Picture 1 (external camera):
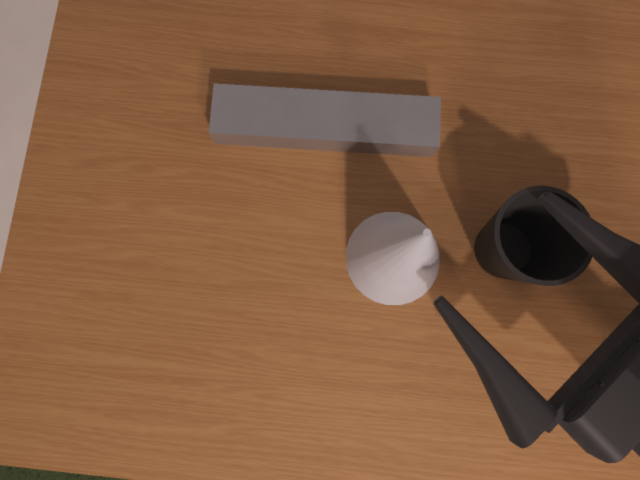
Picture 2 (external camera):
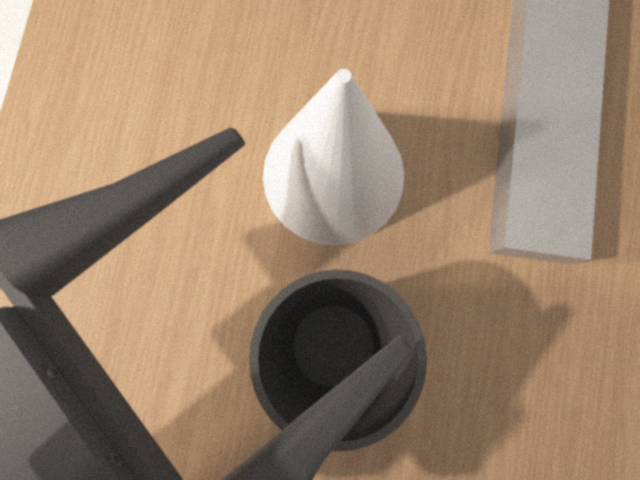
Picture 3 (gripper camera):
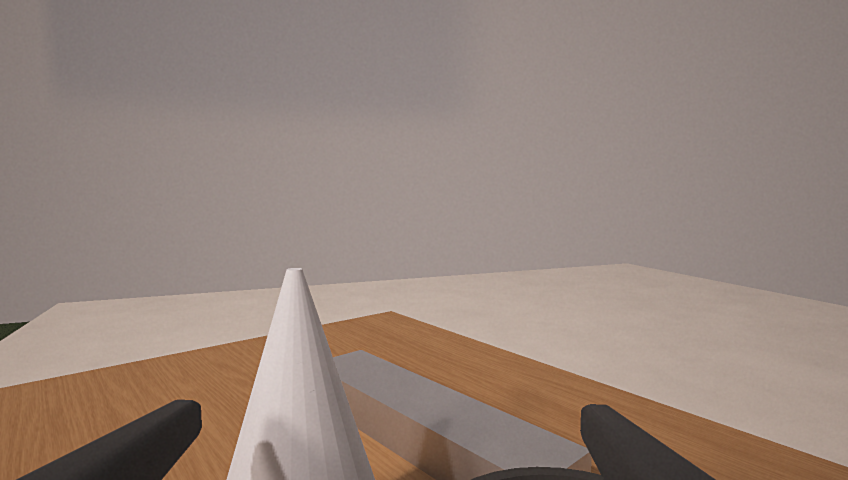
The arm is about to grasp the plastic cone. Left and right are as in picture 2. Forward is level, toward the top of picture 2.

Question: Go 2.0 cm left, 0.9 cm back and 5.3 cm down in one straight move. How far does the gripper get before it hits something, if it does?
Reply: About 1.0 cm
